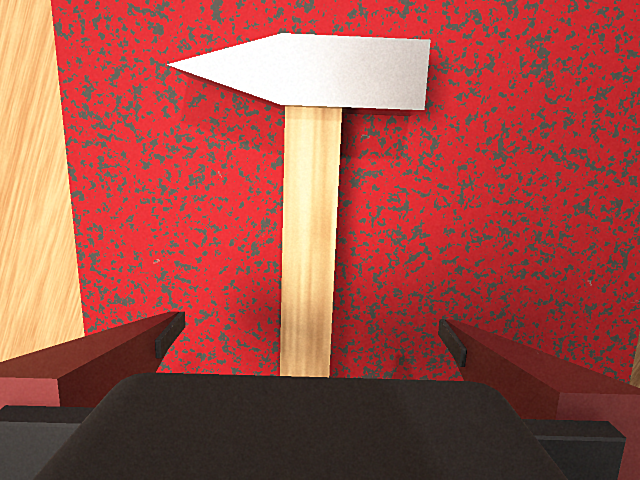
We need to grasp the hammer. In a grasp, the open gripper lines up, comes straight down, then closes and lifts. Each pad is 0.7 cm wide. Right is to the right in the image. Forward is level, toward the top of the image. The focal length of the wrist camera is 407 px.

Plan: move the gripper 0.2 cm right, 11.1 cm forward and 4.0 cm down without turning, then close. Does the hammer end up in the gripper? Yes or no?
No

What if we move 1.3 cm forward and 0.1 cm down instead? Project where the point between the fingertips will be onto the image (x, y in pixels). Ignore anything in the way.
(312, 288)

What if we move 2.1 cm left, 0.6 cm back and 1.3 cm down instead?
(263, 324)

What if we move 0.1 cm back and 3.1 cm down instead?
(313, 296)
